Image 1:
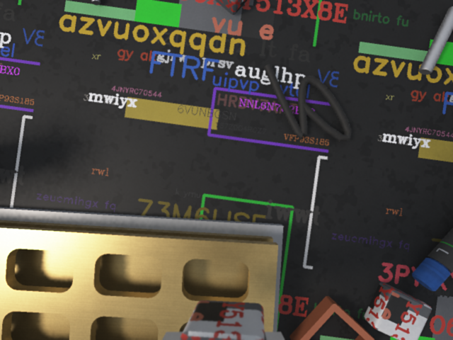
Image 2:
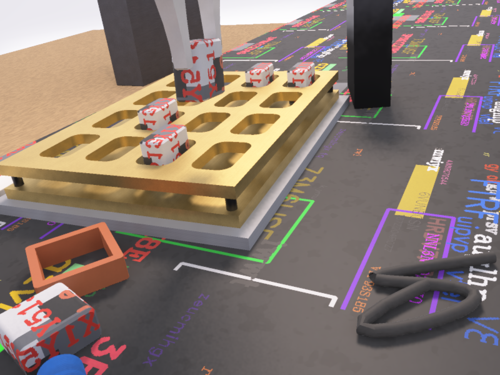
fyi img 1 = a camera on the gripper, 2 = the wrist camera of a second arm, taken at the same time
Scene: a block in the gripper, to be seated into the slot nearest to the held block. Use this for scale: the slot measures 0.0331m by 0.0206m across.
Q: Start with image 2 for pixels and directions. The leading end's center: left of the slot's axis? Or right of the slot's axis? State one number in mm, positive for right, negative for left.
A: -5.4

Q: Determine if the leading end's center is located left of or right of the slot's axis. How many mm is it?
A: Left, 5.4 mm
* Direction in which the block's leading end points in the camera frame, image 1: [0.12, 0.01, 0.99]
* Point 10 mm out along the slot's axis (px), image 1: (215, 289)
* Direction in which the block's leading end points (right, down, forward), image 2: [0.06, 0.94, 0.34]

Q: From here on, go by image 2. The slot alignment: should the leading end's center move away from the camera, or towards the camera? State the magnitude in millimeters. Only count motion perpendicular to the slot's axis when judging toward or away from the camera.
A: Away, 4.5 mm

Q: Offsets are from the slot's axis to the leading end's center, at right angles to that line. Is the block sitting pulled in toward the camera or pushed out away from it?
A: Pulled in toward the camera, 4.5 mm.

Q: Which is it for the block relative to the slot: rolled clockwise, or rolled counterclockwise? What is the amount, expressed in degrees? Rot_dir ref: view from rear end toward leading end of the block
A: Counterclockwise, 3.6°

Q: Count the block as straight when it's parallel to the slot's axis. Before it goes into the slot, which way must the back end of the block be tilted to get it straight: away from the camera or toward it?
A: The back end must be tilted 6.6° toward the camera.
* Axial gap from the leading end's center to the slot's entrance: 30.1 mm
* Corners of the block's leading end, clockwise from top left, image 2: (177, 102), (201, 92), (224, 92), (202, 102)
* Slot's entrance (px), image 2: (222, 154)
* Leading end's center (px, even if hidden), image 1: (229, 317)
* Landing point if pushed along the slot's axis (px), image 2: (211, 160)
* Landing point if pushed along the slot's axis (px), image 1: (228, 287)
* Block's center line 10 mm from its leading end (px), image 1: (226, 332)
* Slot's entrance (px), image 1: (215, 281)
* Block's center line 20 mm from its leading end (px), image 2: (197, 50)
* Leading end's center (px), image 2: (201, 97)

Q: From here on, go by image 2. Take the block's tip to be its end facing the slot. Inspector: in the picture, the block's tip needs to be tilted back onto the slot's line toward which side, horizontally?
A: Right

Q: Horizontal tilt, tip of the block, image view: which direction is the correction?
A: Right
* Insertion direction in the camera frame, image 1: [-0.01, 0.00, 1.00]

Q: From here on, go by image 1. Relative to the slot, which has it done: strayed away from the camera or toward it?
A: away

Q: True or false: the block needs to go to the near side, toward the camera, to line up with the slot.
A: True
